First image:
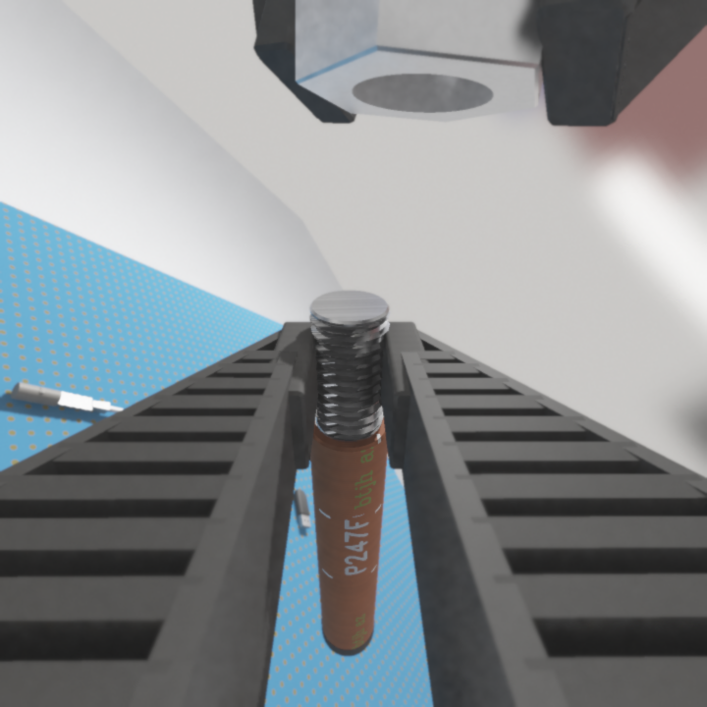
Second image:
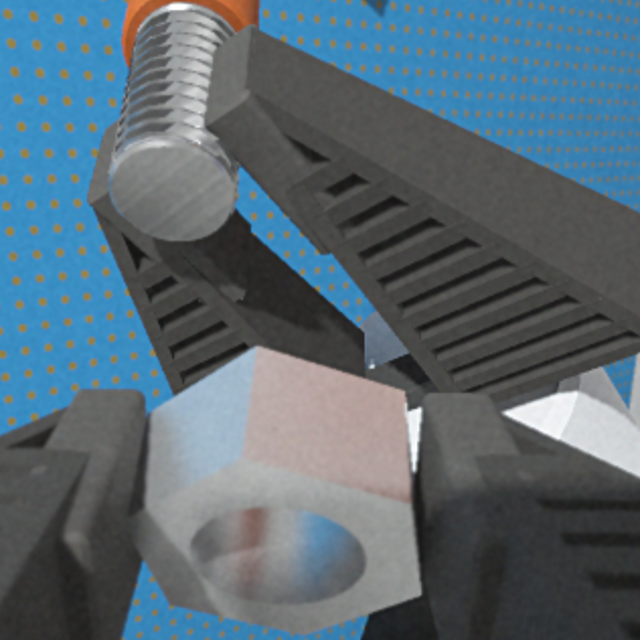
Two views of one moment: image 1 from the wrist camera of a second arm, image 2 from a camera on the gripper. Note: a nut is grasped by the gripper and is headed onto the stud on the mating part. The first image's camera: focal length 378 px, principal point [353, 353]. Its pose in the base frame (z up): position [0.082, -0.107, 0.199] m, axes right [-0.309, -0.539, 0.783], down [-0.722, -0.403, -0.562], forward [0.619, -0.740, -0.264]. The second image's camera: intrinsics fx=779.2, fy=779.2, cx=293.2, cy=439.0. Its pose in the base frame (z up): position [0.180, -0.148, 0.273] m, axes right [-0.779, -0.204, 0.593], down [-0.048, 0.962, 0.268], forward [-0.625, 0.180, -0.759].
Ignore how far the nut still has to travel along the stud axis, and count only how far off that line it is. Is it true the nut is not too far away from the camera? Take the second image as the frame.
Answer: No
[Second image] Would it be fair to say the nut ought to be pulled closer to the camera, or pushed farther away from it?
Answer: pulled
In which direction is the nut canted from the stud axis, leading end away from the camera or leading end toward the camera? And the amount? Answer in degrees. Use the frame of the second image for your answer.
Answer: Away, 9°
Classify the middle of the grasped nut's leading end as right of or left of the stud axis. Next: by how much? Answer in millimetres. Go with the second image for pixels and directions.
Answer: Right, 14.6 mm
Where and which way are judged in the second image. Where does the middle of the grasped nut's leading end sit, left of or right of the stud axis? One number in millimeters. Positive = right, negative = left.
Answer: 14.6
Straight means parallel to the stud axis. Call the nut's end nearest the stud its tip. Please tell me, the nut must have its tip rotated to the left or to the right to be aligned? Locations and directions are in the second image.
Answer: To the left.
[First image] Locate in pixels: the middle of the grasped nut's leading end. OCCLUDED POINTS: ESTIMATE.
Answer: [420, 96]
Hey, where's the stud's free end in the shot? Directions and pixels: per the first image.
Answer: [349, 304]
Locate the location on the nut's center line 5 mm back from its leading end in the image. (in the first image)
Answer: [426, 44]
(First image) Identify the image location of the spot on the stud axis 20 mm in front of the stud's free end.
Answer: [350, 192]
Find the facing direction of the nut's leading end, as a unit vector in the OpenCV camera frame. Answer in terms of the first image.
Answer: [-0.06, 0.93, 0.37]
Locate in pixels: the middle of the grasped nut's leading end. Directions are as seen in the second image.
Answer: [287, 449]
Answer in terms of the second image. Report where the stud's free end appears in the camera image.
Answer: [172, 196]
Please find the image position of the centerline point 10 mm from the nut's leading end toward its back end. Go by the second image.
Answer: [280, 528]
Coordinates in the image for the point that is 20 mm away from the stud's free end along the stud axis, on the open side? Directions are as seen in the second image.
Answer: [156, 324]
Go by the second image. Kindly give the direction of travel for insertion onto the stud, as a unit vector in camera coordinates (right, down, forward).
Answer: [0.00, -0.85, 0.53]
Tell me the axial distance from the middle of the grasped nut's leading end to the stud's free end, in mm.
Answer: 32.5 mm
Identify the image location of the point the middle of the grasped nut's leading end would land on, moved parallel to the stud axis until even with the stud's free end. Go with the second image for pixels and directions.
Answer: [289, 229]
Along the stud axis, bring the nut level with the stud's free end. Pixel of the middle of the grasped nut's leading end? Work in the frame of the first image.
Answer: [400, 335]
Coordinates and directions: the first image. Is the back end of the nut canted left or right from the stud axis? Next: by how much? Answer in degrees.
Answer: Right, 2°
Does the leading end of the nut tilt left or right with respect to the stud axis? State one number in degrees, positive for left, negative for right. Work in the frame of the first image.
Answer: 2
